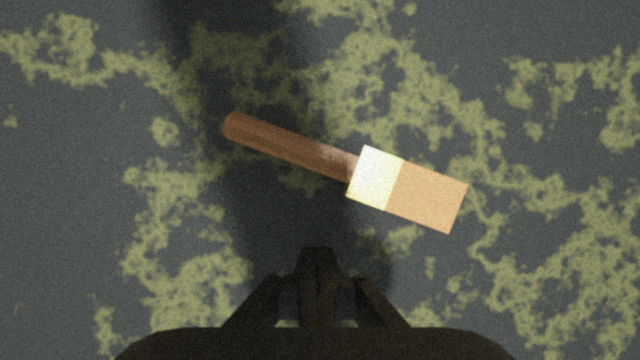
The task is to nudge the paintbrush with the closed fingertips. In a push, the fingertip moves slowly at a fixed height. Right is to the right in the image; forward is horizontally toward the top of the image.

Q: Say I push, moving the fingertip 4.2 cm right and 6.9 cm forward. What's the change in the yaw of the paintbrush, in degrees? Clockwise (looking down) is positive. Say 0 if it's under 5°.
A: -26

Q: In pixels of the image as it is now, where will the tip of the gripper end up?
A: [380, 154]

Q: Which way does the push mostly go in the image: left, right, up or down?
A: up

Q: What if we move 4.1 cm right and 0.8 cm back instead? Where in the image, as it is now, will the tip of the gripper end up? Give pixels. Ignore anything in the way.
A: [378, 268]

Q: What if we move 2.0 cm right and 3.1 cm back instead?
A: [346, 302]

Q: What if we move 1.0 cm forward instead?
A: [317, 243]
